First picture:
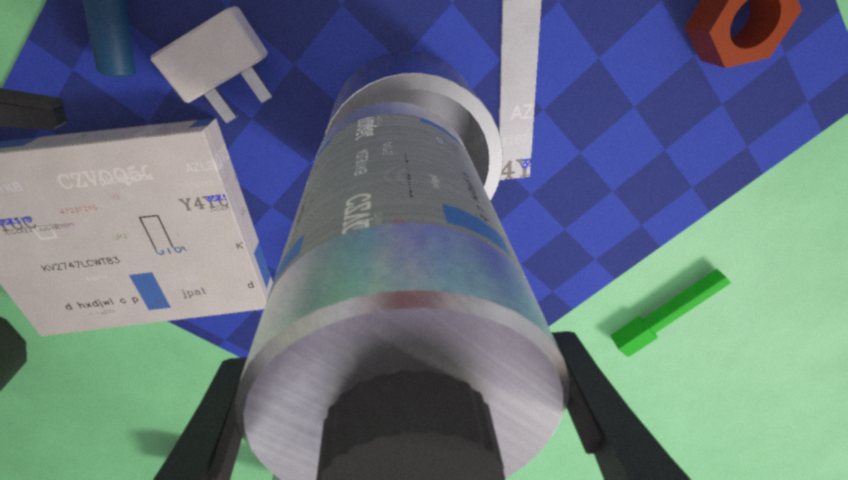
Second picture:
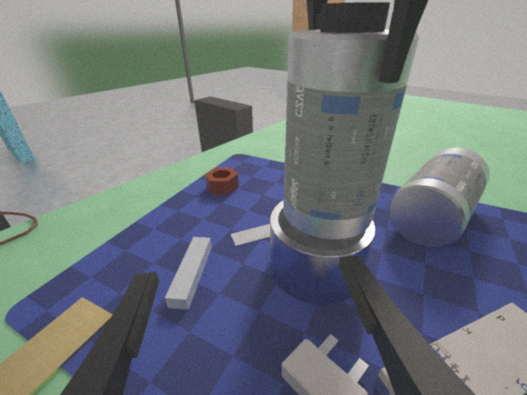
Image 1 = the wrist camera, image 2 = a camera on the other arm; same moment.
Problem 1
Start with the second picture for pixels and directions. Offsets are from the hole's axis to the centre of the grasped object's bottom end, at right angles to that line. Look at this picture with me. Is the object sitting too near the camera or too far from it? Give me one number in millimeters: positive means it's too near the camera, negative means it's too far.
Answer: +9.3 mm
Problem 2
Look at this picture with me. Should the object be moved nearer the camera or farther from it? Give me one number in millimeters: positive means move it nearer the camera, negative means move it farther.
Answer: -9.3 mm
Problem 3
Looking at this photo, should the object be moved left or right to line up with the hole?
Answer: It should be moved left.
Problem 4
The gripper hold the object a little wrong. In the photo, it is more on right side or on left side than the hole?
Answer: Right side
